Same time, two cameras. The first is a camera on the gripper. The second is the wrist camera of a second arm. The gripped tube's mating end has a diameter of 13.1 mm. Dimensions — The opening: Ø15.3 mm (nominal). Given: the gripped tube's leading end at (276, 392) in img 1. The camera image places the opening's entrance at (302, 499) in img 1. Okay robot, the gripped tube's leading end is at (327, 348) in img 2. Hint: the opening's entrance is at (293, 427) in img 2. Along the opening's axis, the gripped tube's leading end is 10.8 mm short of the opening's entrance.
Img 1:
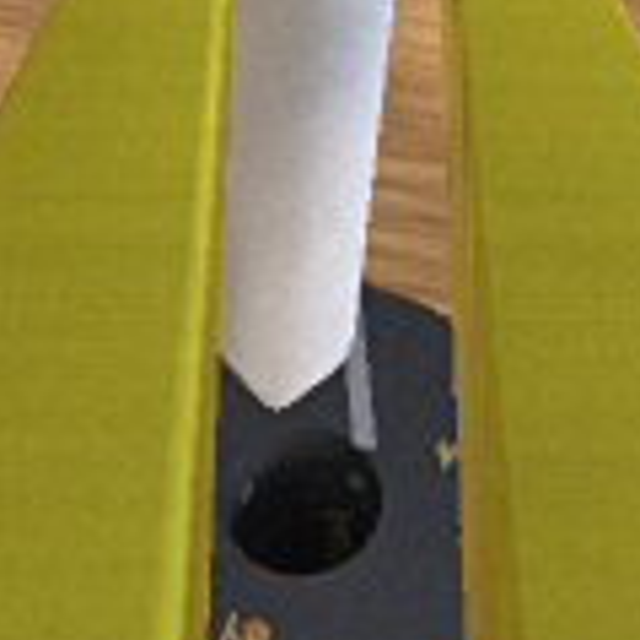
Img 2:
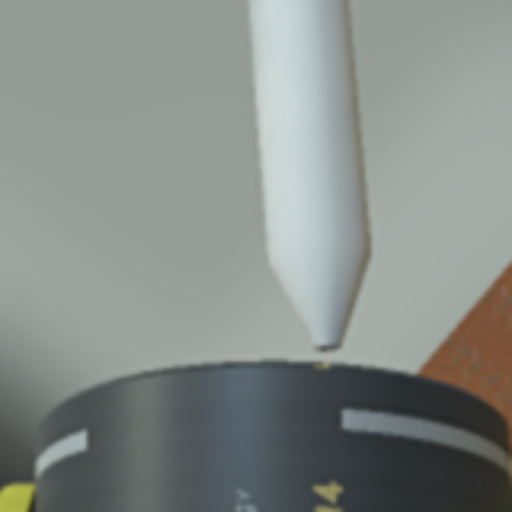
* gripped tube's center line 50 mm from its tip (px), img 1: (305, 57)
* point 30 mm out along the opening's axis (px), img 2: (292, 203)
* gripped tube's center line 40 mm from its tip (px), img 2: (302, 51)
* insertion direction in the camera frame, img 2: [0.00, 0.95, -0.31]
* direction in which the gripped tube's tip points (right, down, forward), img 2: [0.07, 0.98, -0.21]
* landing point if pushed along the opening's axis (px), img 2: (329, 431)
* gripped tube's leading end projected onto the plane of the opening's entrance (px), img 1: (283, 459)
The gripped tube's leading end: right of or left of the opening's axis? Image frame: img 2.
right
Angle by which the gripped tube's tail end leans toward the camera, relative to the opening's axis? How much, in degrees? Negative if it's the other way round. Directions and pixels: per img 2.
+6
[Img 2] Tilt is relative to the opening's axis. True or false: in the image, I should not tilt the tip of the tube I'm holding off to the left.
False
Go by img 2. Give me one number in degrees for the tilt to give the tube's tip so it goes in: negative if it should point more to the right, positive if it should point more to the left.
+4°
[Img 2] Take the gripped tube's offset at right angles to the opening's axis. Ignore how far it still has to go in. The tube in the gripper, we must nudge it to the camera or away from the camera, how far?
To the camera, 1.7 mm.
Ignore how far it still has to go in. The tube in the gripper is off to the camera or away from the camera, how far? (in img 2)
Away from the camera, 1.7 mm.
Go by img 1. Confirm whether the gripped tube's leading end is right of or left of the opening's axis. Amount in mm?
left, 1.4 mm
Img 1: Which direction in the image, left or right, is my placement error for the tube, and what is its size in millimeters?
Left, 1.4 mm
